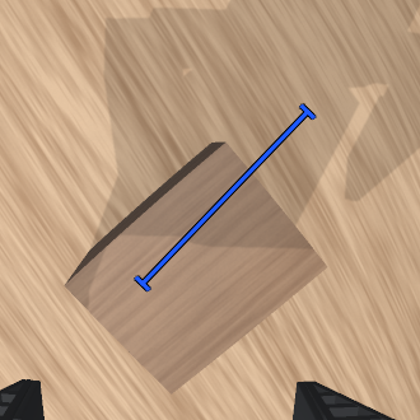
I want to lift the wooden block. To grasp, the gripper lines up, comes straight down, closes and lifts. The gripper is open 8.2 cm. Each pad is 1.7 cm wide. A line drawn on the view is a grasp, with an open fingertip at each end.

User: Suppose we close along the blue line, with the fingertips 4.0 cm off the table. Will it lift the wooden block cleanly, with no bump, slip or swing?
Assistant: No
